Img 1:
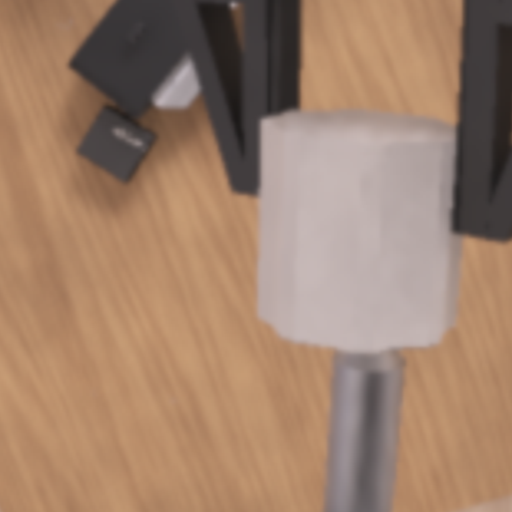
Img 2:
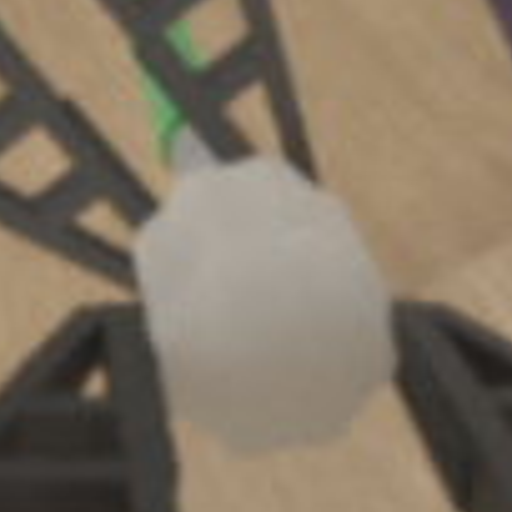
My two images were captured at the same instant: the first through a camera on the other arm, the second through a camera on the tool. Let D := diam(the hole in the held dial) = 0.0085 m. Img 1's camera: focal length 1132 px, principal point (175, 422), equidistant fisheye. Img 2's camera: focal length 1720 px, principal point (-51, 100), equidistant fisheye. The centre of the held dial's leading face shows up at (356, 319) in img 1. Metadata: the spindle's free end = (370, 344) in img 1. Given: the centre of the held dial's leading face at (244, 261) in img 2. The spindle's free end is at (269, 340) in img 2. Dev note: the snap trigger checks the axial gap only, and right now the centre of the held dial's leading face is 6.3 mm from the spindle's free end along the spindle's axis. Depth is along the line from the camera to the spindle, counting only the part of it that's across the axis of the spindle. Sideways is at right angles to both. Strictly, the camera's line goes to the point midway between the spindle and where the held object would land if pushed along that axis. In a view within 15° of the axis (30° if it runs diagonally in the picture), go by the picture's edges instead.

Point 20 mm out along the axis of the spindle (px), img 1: (380, 164)
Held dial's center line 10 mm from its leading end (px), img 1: (361, 221)
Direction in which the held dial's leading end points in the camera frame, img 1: [0.00, 0.91, 0.41]
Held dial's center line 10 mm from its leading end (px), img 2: (259, 302)
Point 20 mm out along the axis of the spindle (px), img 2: (303, 433)
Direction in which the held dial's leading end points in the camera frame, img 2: [0.04, -0.25, 0.97]
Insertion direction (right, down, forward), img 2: [0.03, -0.26, 0.97]
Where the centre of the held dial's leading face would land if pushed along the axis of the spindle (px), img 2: (235, 237)
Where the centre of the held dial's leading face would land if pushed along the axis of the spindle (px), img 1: (352, 379)
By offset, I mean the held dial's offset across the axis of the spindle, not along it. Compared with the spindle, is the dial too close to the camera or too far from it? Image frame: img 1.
Too close
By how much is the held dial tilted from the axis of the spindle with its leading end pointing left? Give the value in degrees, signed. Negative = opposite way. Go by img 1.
0
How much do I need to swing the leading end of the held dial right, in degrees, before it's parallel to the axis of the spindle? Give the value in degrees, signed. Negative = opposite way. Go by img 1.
0
